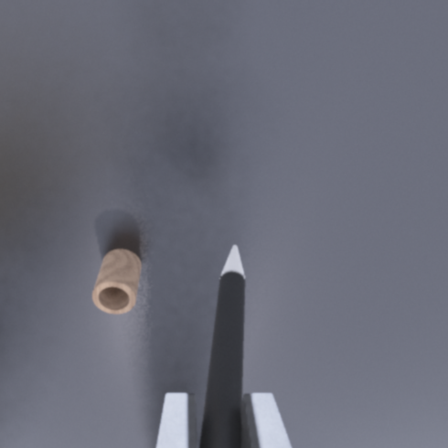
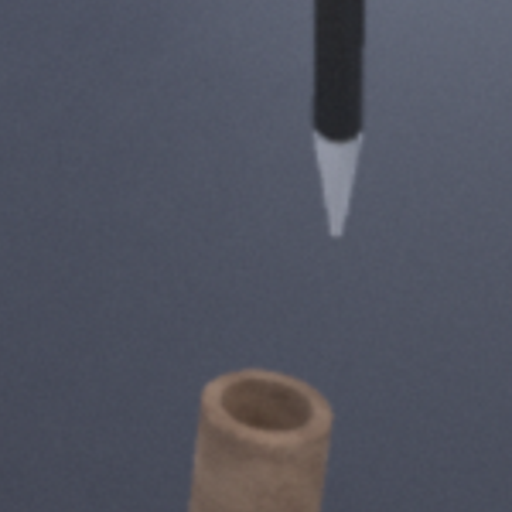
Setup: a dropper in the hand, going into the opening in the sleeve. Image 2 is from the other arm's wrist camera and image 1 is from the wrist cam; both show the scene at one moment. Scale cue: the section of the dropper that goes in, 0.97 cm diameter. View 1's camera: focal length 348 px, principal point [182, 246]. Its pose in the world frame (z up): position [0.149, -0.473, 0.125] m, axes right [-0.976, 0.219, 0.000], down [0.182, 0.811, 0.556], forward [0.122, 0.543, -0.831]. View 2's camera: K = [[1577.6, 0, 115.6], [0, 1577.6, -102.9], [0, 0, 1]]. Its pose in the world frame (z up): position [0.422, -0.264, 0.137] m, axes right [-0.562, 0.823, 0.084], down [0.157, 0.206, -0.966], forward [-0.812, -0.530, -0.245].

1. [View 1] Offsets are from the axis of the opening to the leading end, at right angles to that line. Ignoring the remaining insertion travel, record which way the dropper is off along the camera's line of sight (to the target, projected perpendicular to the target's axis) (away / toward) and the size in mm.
Toward, 35 mm

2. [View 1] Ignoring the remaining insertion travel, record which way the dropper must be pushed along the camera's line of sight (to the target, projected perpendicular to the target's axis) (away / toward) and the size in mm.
Away, 35 mm

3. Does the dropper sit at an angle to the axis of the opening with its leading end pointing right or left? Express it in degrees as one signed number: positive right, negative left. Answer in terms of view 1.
9

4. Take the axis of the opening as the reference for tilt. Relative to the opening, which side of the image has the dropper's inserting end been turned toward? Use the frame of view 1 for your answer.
Right
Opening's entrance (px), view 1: [114, 298]
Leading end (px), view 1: [235, 246]
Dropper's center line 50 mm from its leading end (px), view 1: [228, 330]
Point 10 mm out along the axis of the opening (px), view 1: [110, 313]
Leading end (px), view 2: [336, 233]
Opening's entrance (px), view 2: [266, 404]
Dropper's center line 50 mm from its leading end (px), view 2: [339, 11]
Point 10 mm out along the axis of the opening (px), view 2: [273, 350]
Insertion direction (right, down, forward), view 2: [-0.08, 0.97, 0.24]
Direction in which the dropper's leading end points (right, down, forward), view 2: [0.04, 0.94, 0.35]
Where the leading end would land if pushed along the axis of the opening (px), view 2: [335, 240]
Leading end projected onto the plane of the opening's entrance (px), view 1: [234, 244]
